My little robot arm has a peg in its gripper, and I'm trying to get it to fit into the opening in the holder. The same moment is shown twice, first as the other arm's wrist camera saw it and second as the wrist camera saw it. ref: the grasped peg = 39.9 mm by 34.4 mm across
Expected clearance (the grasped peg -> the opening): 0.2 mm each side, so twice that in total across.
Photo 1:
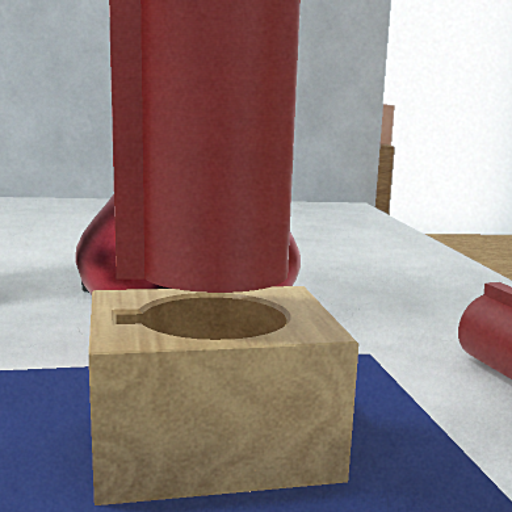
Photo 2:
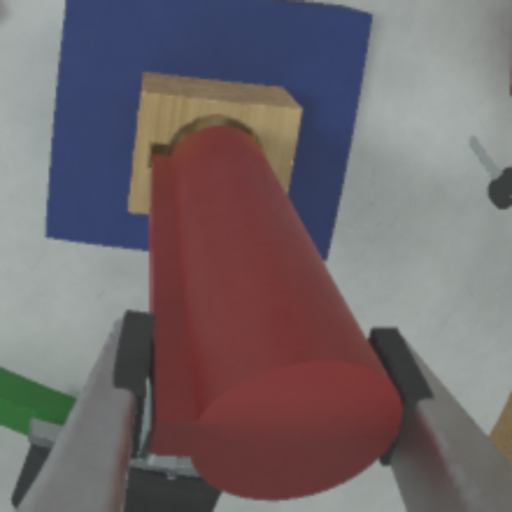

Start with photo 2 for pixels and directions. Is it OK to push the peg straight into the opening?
Yes. It's lined up and straight, so slide it straight in.
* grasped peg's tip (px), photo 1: (215, 272)
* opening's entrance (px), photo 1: (214, 313)
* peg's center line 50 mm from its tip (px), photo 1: (218, 48)
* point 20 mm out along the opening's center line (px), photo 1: (215, 231)
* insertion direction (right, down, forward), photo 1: [-0.05, 0.96, 0.29]
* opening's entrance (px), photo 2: (214, 162)
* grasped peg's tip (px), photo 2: (217, 173)
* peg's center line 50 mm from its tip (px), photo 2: (237, 239)
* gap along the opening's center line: 10.2 mm
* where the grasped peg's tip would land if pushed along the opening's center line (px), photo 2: (214, 162)
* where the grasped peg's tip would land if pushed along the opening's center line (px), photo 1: (214, 313)

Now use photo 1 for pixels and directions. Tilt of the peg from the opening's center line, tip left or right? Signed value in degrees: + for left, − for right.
0
